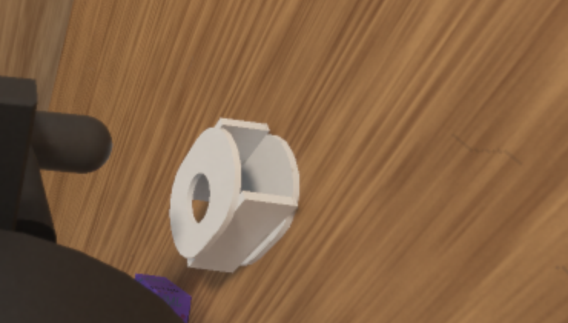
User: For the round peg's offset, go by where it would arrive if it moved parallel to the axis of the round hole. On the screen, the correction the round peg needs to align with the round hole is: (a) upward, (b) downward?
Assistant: (b) downward

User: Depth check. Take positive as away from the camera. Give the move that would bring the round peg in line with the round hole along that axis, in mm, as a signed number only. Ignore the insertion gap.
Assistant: +24

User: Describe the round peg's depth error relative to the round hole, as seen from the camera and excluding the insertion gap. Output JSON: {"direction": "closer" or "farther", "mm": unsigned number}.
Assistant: {"direction": "closer", "mm": 24}
